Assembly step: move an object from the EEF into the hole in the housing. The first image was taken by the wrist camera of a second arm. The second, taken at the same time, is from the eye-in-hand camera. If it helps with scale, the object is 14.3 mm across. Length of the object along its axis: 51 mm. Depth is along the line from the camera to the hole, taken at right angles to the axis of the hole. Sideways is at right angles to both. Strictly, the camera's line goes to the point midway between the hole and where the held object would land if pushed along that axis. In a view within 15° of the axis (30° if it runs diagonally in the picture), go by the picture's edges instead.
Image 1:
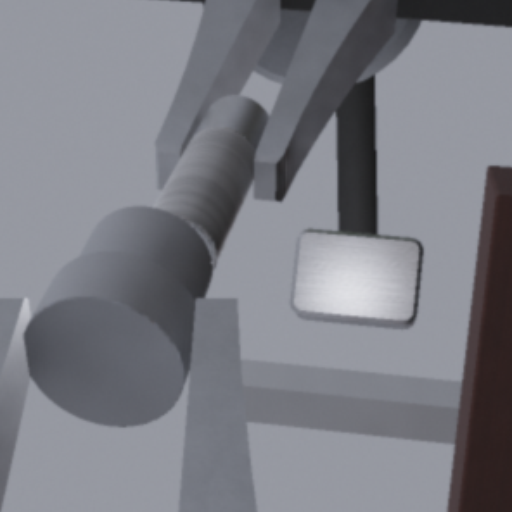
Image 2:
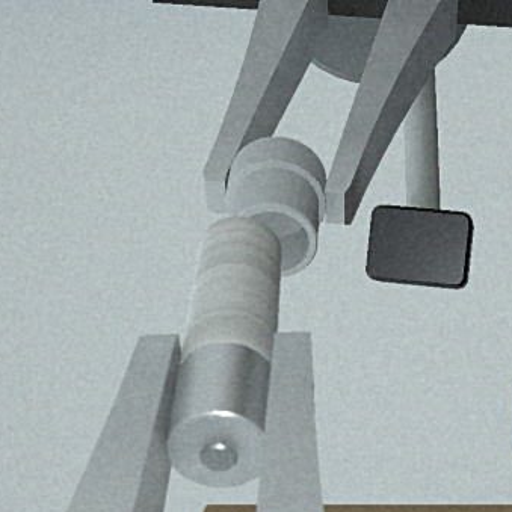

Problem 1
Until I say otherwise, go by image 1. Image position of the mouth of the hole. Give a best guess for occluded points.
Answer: (151, 259)

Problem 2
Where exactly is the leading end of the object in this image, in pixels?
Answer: (175, 252)

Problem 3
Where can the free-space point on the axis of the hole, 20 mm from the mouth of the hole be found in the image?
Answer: (183, 189)

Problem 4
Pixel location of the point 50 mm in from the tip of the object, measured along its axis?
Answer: (238, 126)

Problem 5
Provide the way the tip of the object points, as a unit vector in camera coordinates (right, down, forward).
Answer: [-0.20, 0.58, -0.79]

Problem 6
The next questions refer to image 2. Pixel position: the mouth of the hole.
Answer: (272, 242)

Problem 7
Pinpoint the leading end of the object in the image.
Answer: (240, 250)

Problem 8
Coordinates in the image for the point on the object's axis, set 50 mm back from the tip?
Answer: (219, 453)

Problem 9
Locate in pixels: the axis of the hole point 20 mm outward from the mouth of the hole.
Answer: (267, 303)

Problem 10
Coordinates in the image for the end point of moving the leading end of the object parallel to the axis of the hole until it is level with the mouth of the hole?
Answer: (250, 174)

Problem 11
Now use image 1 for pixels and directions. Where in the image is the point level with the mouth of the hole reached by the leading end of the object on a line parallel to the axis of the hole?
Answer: (136, 343)

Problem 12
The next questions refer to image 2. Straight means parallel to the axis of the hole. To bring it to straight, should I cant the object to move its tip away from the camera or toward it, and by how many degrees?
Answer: Tip toward the camera, 2.2°

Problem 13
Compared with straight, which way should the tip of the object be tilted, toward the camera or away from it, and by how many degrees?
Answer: Toward the camera, 2.2°

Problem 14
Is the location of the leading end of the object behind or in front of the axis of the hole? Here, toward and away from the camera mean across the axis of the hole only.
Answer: In front

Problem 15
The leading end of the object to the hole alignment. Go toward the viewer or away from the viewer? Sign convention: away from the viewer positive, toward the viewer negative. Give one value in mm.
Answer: 15

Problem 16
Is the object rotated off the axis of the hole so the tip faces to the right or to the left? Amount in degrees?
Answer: Left, 0.8°

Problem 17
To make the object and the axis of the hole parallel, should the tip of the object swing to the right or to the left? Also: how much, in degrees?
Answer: Right, 0.8°
